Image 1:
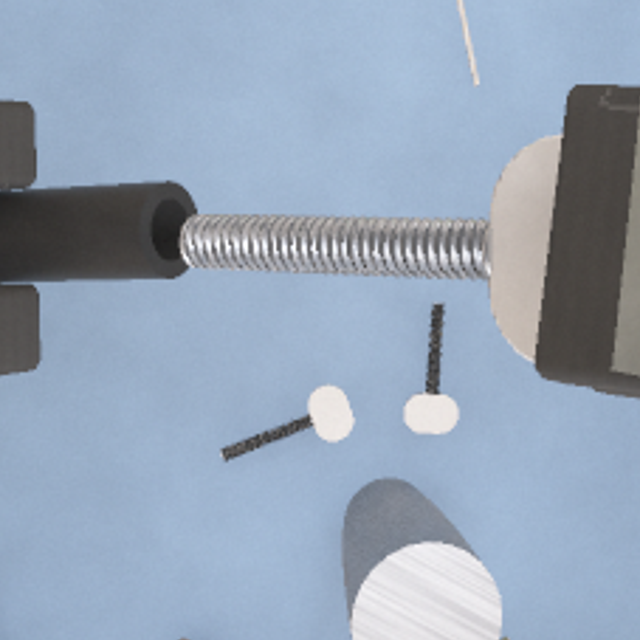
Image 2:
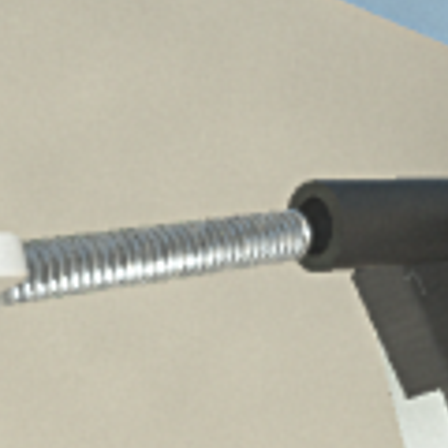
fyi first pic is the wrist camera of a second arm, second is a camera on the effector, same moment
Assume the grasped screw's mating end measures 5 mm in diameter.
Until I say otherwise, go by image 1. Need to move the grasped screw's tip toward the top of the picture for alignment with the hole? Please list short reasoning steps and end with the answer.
Leading end at (196, 241), hole at (170, 229)
Gap along the axis ≈ 3.4 mm
Pushed straight in, it lands at (164, 242)
Its miss has a component of 12.1 px toward the bottom of the picture
Scale that way ≈ 11.02 px/mm
Offset = 12.1 / 11.02 = 1.1 mm
Final answer: yes

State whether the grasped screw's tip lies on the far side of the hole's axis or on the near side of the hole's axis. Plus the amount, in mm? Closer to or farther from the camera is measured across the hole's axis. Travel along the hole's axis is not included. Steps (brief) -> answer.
Image 1: leading end at (196, 241), hole at (170, 229)
Image 2: leading end at (293, 234), hole at (313, 226)
Let g be the gap along the axis, d the offset away from image 1's camera, and s the offset downward in image 1
s ≈ 1.1 mm
In image 1 it looks 2.1 mm out along the axis: 0.81 g + 0.59 d = 2.1
In image 2 it looks 0.7 mm across the axis (down is positive): -0.97 d - 0.24 s = 0.7
Solving: g = 3.3 mm, d = -1.0 mm
Final answer: near side, 1.0 mm

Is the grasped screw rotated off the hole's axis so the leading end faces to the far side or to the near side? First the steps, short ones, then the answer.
Leading end at (196, 241)
30 mm back along its center line: (505, 250)
If it were straight, that would be at (515, 229)
The difference has a component of 9.2 px to the near side
At about 4.01 px/mm, that's 9.2 / 4.01 = 2.3 mm
Its back end leans asin(2.3 / 30) = 4° that way, so its leading end points to the far side
Final answer: far side

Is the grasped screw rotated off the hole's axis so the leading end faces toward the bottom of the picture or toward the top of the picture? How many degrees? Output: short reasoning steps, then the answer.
Leading end at (196, 241)
30 mm back along its center line: (505, 250)
If it were straight, that would be at (515, 229)
The difference has a component of 19.7 px toward the bottom of the picture
At about 12.74 px/mm, that's 19.7 / 12.74 = 1.5 mm
Its back end leans asin(1.5 / 30) = 3° that way, so its leading end points toward the top of the picture
Final answer: up, 3 deg
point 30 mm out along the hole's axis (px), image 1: (479, 217)
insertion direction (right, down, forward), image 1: [-0.94, 0.05, 0.34]
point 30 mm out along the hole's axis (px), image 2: (2, 242)
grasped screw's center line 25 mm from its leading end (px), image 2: (44, 268)
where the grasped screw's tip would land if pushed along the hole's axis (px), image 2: (322, 233)
